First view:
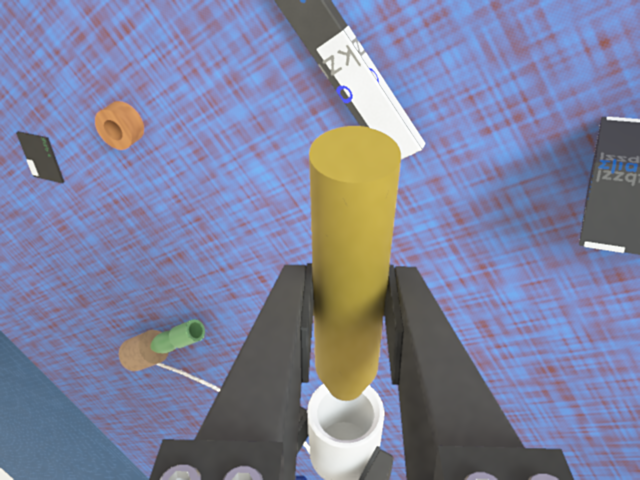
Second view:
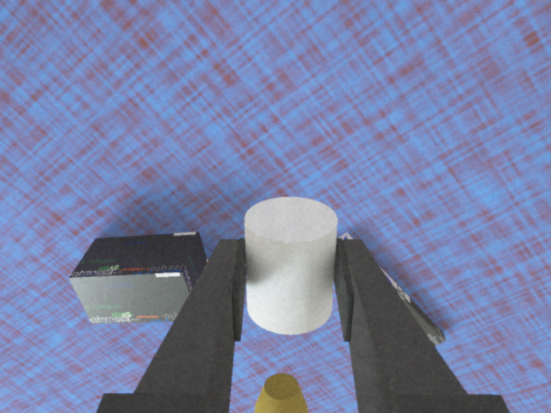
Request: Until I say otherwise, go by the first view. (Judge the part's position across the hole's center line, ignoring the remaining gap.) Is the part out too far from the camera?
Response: No

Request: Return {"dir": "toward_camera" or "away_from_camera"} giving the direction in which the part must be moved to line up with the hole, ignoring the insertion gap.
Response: {"dir": "away_from_camera"}
